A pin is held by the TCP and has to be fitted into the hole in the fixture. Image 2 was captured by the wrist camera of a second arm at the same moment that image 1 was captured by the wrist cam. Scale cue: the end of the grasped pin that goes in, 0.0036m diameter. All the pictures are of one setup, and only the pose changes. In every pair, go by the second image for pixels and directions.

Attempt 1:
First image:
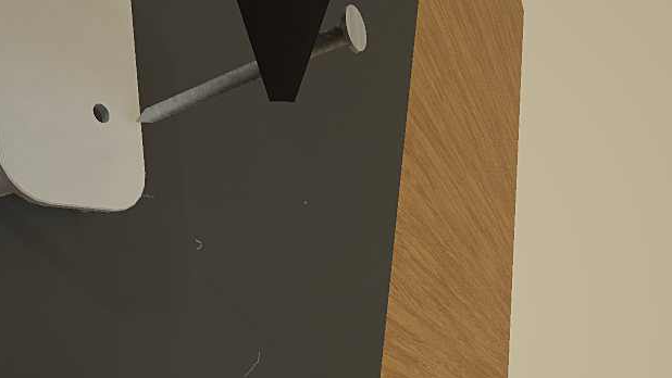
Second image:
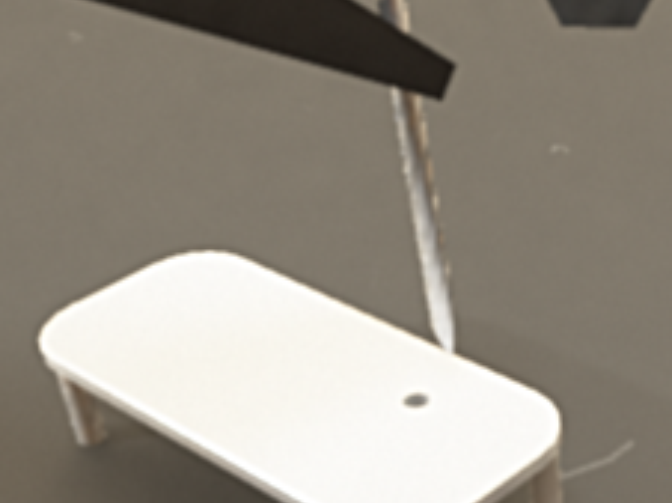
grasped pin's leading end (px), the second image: [450, 355]
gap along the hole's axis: 5.5 mm

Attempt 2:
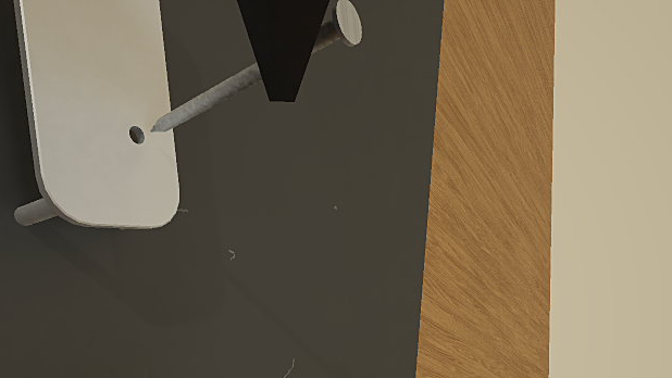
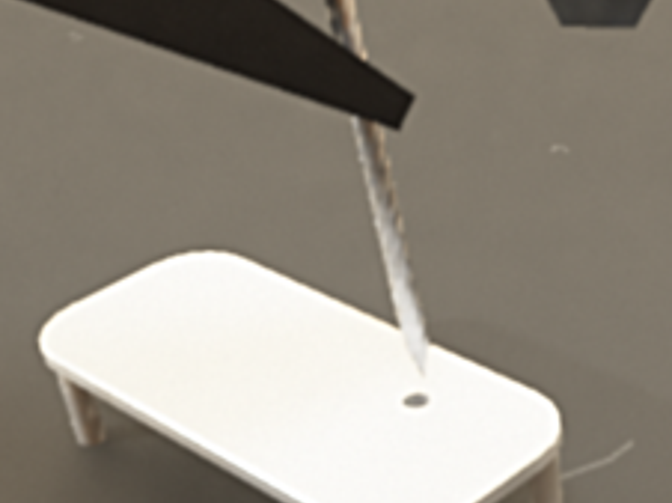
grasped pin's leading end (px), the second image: [423, 377]
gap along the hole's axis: 2.4 mm

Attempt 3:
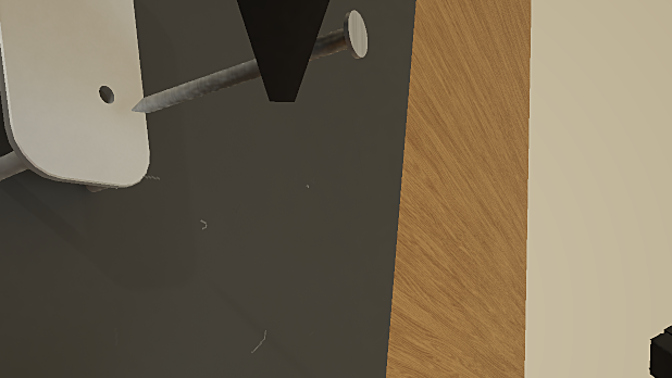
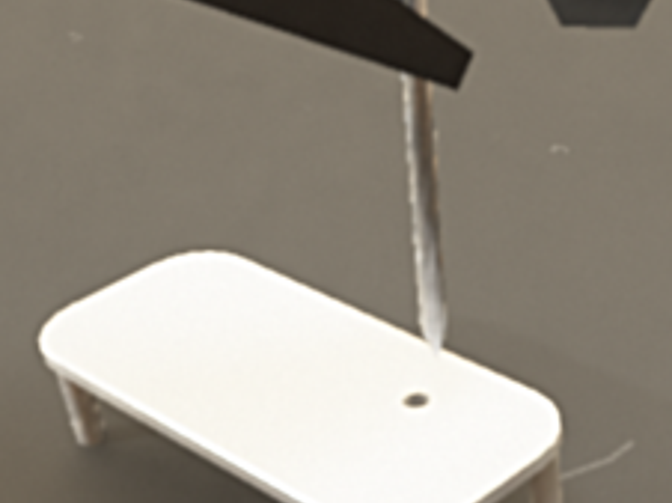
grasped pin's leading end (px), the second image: [436, 357]
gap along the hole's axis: 11.7 mm

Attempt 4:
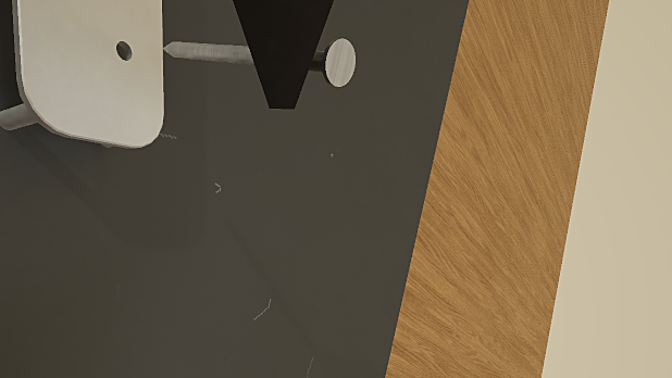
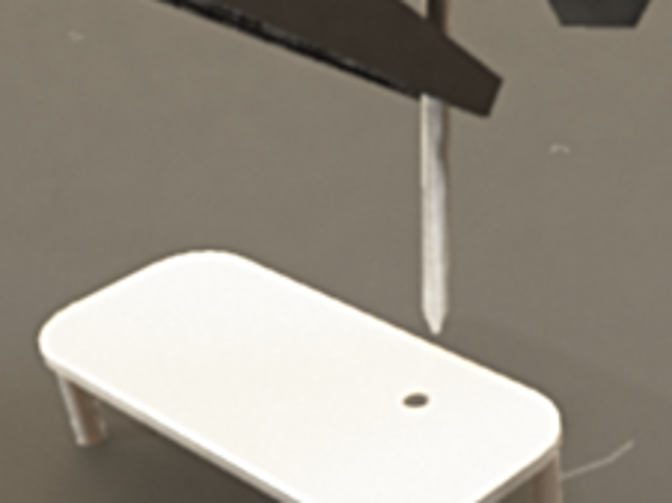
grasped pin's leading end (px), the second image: [435, 332]
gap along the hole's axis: 9.2 mm

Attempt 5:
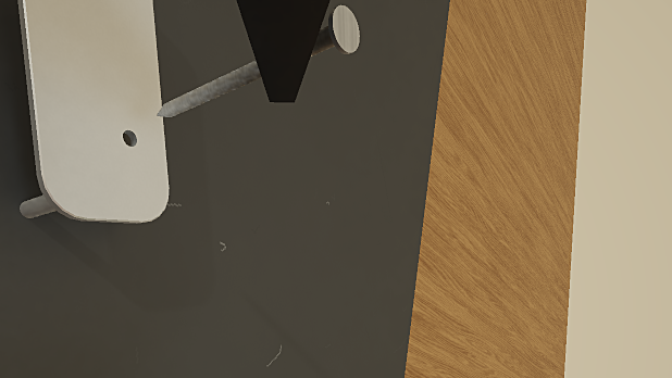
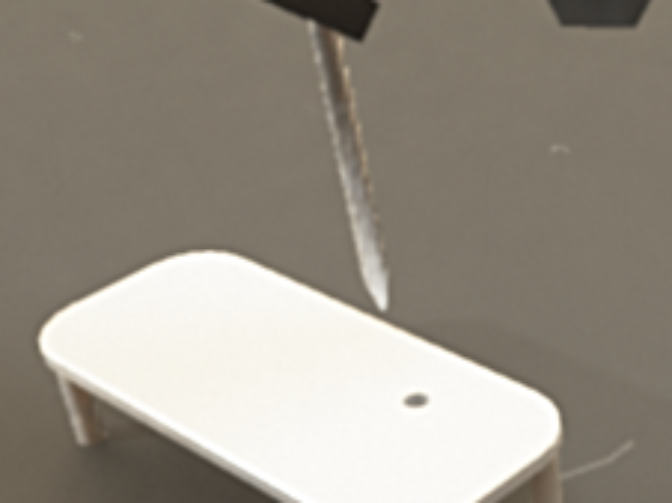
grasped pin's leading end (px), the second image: [383, 308]
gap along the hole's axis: 17.0 mm

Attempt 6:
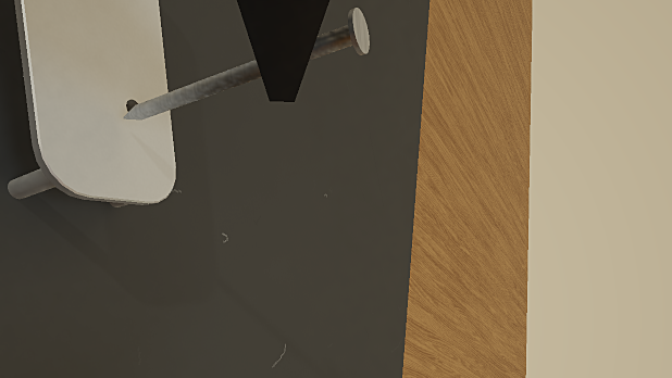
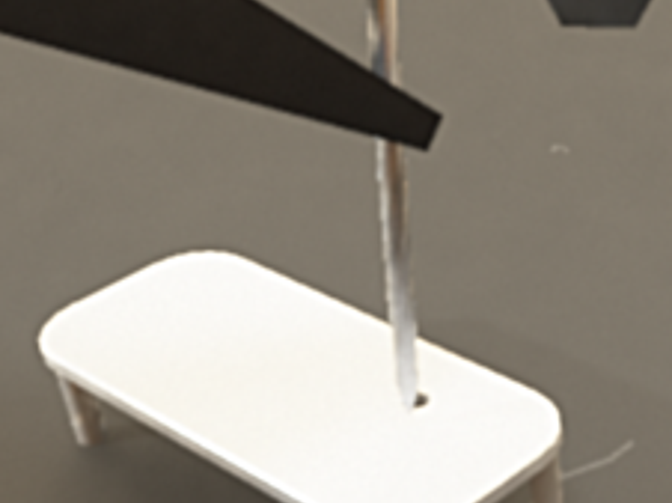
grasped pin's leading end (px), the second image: [409, 413]
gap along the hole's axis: 2.0 mm
